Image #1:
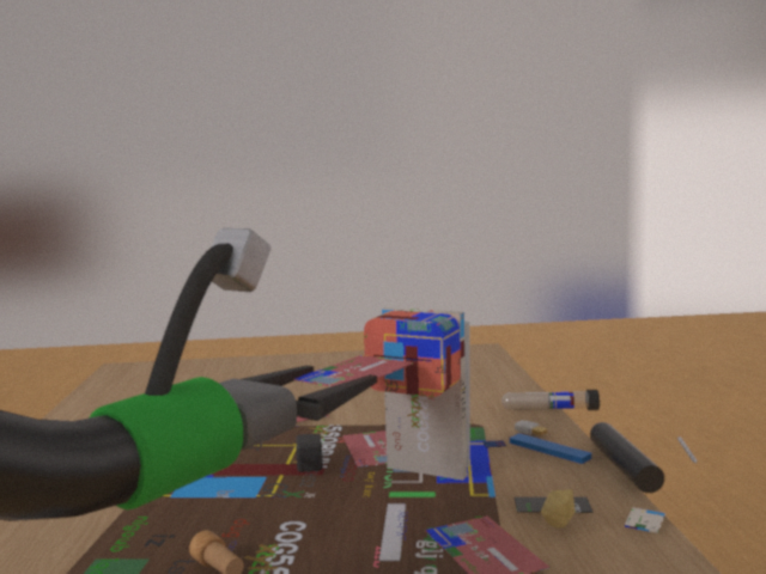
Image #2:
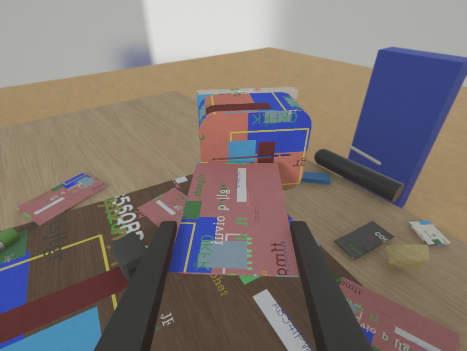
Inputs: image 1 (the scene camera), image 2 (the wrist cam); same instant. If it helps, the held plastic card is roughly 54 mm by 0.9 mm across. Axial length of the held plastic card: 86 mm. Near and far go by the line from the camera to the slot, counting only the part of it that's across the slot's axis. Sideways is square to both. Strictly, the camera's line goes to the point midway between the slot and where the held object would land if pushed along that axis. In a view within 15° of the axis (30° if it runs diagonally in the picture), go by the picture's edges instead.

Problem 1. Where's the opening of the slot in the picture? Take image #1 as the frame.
(401, 358)

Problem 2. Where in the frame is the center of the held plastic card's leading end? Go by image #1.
(386, 359)

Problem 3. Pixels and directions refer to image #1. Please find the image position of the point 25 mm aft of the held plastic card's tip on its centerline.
(368, 365)

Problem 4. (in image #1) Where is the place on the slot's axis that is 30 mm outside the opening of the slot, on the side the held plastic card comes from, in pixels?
(385, 367)

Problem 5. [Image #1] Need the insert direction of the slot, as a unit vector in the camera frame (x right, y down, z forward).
[0.45, -0.16, 0.88]

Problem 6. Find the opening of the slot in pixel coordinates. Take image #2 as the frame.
(252, 157)

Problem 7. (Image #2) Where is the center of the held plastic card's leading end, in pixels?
(237, 163)

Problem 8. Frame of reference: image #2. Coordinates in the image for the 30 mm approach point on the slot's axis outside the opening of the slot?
(261, 183)

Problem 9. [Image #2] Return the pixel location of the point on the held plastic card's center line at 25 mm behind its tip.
(236, 185)

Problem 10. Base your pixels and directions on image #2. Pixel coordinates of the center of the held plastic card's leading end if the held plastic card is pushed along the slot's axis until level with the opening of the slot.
(236, 158)

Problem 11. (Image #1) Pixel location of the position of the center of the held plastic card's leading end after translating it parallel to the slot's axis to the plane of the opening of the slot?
(389, 357)

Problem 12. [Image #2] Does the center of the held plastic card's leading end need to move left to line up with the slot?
No

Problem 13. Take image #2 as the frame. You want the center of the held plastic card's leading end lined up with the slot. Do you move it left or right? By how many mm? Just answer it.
11 mm right

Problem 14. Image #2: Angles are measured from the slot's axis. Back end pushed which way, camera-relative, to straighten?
Away from the camera.

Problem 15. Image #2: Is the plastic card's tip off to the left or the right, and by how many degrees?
The right, 8°

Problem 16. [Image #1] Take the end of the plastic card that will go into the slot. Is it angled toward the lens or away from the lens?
Toward the lens

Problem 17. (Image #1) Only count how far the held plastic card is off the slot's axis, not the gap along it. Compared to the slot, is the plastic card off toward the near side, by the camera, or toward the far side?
Toward the far side, 10 mm.

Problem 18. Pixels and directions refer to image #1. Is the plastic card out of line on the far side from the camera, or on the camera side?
On the far side from the camera, 10 mm.
